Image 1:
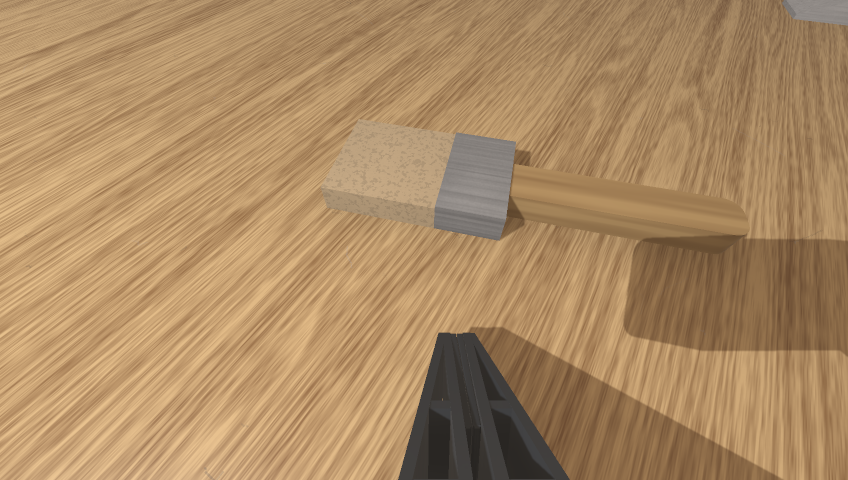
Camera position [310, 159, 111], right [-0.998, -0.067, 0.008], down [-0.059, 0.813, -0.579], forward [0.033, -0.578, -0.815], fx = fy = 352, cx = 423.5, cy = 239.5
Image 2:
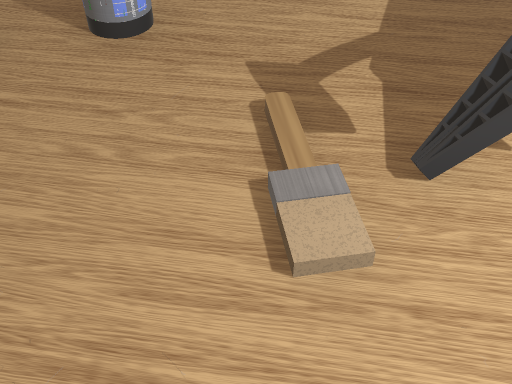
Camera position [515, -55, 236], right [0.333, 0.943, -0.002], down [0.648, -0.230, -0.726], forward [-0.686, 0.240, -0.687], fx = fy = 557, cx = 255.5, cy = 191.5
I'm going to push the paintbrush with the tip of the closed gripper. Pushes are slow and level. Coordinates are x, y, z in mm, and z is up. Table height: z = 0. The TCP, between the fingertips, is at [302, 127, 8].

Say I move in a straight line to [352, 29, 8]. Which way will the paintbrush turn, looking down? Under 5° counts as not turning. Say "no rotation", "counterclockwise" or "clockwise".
clockwise

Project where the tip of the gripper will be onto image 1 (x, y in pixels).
[349, 133]

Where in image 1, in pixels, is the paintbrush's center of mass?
[493, 186]

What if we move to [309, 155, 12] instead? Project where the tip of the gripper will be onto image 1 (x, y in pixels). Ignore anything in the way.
[428, 467]

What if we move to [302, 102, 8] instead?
[456, 282]

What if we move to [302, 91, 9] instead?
[457, 251]

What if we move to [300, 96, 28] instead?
[470, 230]

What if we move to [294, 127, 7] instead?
[485, 361]

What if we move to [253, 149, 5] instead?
[643, 458]
